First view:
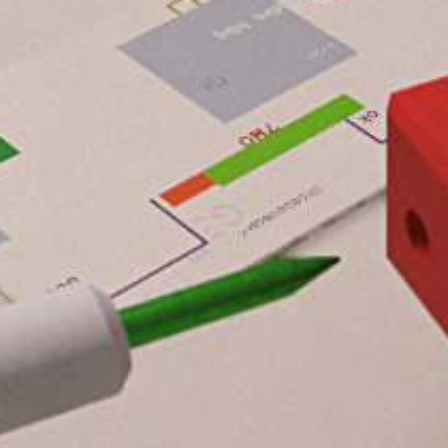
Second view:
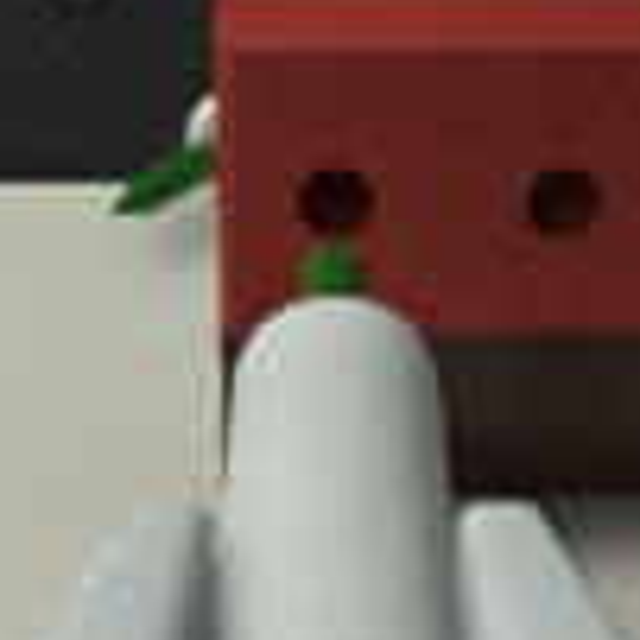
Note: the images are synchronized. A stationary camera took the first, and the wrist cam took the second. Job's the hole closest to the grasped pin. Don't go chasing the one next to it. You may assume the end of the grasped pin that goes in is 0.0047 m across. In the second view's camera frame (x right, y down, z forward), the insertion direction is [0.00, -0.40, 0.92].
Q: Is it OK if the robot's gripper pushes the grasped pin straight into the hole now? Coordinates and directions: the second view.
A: Yes. It's lined up and straight, so slide it straight in.
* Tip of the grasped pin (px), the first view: [339, 258]
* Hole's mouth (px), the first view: [417, 234]
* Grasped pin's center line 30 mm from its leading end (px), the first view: [95, 339]
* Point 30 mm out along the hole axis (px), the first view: [180, 313]
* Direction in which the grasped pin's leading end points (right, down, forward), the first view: [0.91, -0.29, 0.30]
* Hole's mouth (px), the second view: [335, 203]
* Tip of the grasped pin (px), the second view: [335, 243]
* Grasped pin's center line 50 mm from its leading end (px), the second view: [335, 531]
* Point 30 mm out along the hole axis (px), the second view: [337, 340]
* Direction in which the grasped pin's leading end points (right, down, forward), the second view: [0.00, -0.40, 0.92]
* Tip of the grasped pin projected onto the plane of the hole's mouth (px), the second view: [335, 201]
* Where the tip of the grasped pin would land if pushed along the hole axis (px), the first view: [417, 232]
